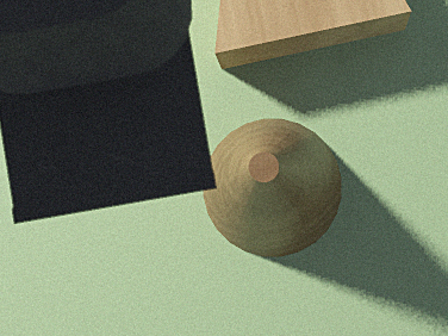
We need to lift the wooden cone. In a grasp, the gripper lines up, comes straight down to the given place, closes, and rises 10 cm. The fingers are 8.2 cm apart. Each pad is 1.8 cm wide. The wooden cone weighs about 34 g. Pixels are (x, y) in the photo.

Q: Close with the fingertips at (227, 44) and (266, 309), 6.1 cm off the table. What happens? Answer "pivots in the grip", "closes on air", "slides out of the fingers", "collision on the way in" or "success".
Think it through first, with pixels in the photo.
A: Way in: clear.
The fingers overlap it by 1.2 cm from their tips.
Width at the pads: 1.5 cm
Once gripped, the pads press on it about 15° from head-on.
Weight: about 34 g
Center of mass: (270, 182), 0.2 cm horizontally from the middle of where it's gripped
The pads can hold that.
Answer: success
